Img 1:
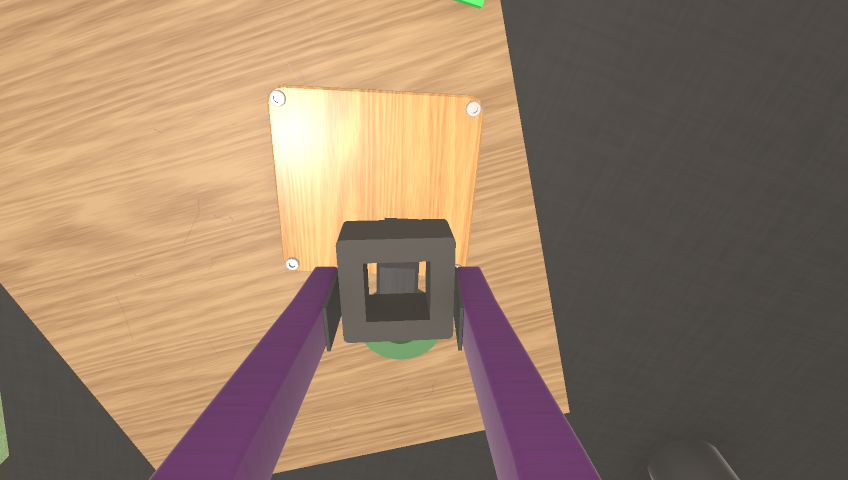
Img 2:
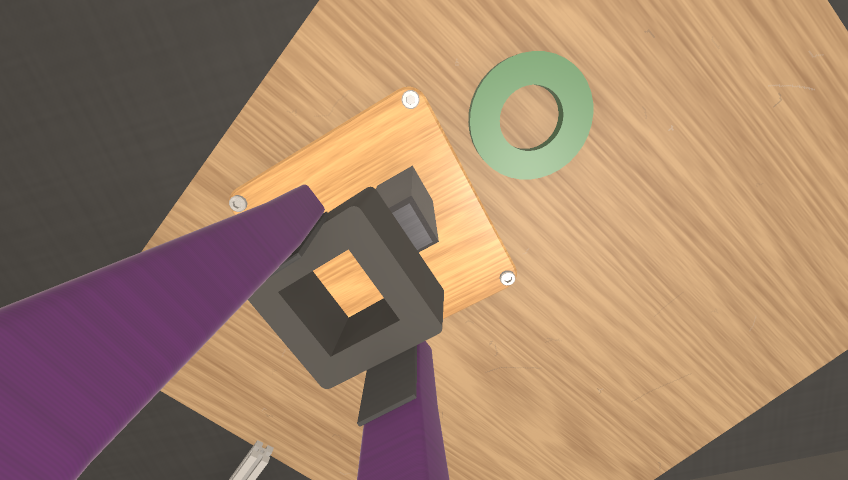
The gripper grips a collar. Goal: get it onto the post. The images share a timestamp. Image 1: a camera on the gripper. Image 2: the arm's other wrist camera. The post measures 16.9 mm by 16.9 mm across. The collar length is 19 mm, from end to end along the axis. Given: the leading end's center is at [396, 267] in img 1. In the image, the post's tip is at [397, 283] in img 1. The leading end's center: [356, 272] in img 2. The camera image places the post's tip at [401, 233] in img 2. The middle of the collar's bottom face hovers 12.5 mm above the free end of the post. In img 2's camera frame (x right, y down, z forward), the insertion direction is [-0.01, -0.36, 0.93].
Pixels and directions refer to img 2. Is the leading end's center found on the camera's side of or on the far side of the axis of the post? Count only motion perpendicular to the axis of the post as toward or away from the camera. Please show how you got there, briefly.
Img 2: leading end at [356, 272], post at [401, 233]
Img 1: leading end at [396, 267], post at [397, 283]
Let g be the gap along the axis, d the offset away from img 2's camera, and s the offset to the right in img 2
s ≈ -10.2 mm
In img 2 it looks 12.0 mm out along the axis: 0.34 g + 0.93 d + 0.11 s = 12.0
In img 1 it looks -5.6 mm out along the axis: 0.51 g - 0.56 d + 0.65 s = -5.6
Solving: g = 12.5 mm, d = 9.5 mm
Answer: Far side
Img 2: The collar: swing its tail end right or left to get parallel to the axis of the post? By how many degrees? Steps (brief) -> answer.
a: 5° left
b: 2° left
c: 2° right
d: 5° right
Leading end at [356, 272]
10 mm back along its center line: [348, 288]
If it were straight, that would be at [351, 289]
The difference has a component of 3.3 px left
At about 3.93 px/mm, that's 3.3 / 3.93 = 0.8 mm
Its tail end leans asin(0.8 / 10) = 5° that way, so its leading end points right
Answer: d
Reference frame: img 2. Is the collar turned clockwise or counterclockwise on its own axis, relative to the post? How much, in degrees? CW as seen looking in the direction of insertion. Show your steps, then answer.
Across its leading end, its midline runs from [317, 219] to [392, 321]
Matched to the post, that would run from [320, 217] to [390, 323]
So it's rolled about 3° counterclockwise
Answer: Counterclockwise, 3°
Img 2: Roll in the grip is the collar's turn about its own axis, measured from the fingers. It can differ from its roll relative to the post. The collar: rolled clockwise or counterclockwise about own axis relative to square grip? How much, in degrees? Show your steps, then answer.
Across its leading end, its midline runs from [317, 219] to [392, 321]
Square in the fingers, that would run from [317, 219] to [392, 321]
So it's rolled about 0°
Answer: 0°
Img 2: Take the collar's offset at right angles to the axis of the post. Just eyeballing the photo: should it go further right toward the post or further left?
It should go further right.
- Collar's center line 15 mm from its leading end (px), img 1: [397, 286]
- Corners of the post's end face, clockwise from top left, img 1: [380, 267], [415, 268], [413, 298], [379, 297]
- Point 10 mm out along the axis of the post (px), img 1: [396, 296]
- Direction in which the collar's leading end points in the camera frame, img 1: [-0.07, -0.37, 0.93]
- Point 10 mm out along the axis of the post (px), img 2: [400, 245]
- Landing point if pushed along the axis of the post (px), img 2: [362, 255]
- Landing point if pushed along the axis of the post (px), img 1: [398, 252]
